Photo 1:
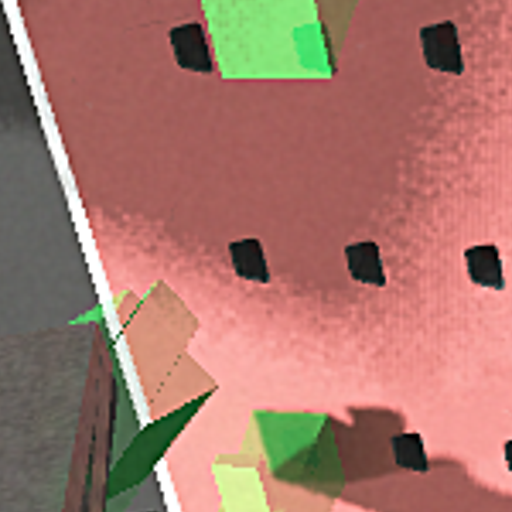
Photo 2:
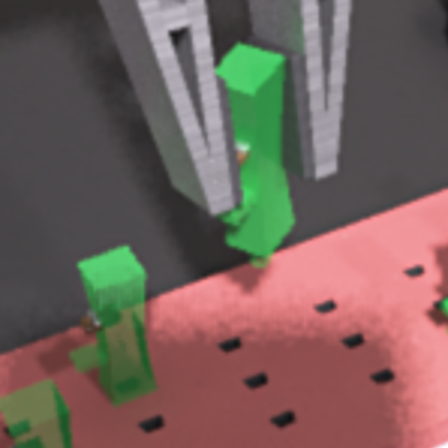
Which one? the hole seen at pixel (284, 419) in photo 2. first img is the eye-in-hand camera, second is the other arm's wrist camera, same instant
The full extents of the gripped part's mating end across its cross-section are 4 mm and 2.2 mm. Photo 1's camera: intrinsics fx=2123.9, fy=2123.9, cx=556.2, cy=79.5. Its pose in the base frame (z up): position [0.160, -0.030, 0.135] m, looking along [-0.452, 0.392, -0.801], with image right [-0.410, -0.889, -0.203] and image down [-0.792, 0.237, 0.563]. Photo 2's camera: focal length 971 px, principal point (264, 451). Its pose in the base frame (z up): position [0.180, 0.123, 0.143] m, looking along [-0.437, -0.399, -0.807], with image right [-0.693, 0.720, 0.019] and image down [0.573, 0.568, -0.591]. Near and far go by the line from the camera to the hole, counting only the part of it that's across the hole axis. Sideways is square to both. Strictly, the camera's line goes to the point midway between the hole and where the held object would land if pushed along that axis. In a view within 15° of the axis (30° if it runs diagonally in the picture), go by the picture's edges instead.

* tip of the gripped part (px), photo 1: (169, 307)
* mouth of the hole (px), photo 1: (190, 48)
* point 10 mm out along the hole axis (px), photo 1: (142, 125)
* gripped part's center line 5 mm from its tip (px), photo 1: (139, 353)
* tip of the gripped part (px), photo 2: (263, 260)
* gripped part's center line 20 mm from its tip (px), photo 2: (253, 154)
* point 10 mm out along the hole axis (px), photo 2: (286, 381)
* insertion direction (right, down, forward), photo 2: [-0.02, 0.59, 0.81]
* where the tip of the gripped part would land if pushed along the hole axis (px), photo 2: (260, 382)
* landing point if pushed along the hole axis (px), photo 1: (306, 52)
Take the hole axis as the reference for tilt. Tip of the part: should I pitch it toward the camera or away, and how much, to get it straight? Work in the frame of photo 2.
Toward, 3°
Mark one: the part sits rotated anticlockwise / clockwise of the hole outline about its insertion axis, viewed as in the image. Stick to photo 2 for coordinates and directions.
anticlockwise
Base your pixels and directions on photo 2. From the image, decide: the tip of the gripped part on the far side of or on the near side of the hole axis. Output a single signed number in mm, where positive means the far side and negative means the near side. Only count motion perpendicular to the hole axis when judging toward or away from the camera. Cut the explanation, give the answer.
8.0
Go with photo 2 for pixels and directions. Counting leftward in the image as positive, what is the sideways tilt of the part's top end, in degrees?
5°
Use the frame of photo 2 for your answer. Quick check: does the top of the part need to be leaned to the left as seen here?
No.
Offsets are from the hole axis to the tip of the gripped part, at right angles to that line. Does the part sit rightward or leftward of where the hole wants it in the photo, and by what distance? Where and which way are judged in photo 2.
Leftward, 4.4 mm
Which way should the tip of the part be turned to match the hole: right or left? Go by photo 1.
Left
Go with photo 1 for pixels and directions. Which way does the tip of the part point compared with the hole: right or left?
Right
